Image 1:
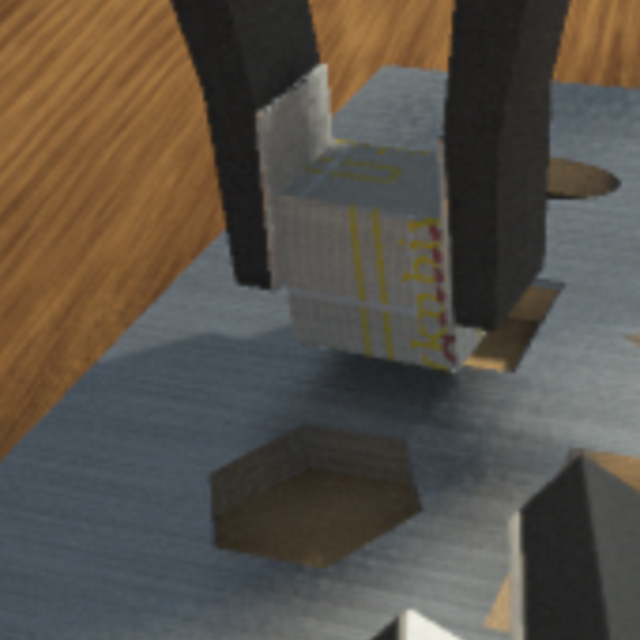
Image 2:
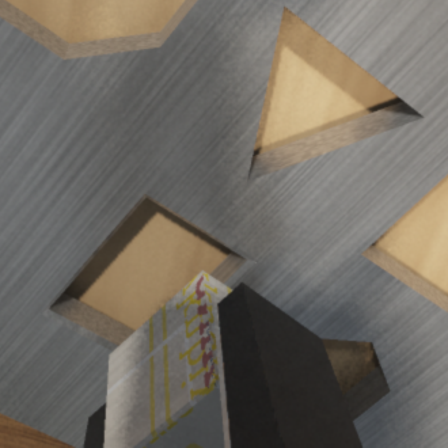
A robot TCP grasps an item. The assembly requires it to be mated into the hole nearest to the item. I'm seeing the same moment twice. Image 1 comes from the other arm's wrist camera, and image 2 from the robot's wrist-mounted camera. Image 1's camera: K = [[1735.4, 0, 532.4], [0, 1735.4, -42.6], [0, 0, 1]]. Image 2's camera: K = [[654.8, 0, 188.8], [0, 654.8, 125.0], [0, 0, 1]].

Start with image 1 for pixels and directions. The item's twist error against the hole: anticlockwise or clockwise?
The twist error is clockwise.

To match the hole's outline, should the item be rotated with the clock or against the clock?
against

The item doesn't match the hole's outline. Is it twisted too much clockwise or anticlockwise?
clockwise

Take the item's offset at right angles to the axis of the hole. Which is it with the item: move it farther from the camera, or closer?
Move it farther from the camera, 8.9 mm.

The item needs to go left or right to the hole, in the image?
Right

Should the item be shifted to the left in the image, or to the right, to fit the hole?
It should be shifted to the right.
